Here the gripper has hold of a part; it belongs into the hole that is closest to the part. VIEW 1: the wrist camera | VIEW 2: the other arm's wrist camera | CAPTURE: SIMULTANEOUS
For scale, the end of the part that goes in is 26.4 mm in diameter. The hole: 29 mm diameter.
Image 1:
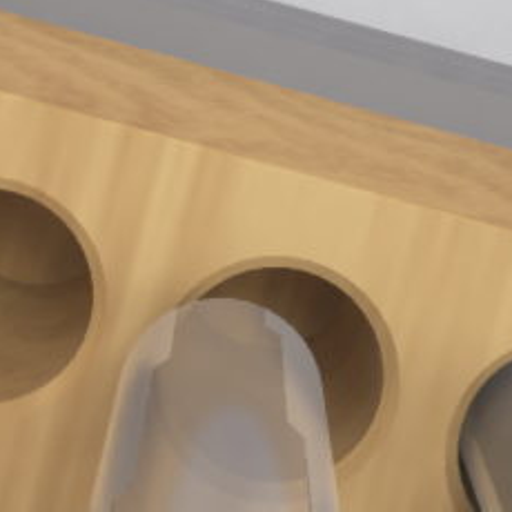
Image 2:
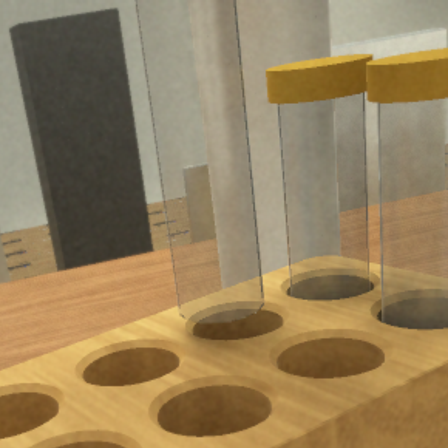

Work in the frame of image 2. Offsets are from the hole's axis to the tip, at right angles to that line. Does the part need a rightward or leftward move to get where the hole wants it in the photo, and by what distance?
Rightward, 4.4 mm
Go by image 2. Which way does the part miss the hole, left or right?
left
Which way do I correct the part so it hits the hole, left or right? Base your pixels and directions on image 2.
right
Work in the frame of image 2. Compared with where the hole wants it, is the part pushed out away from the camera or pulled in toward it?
Pulled in
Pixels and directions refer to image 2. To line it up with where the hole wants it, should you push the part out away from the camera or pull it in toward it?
Push out
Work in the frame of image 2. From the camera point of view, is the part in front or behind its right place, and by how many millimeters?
In front, 5.8 mm
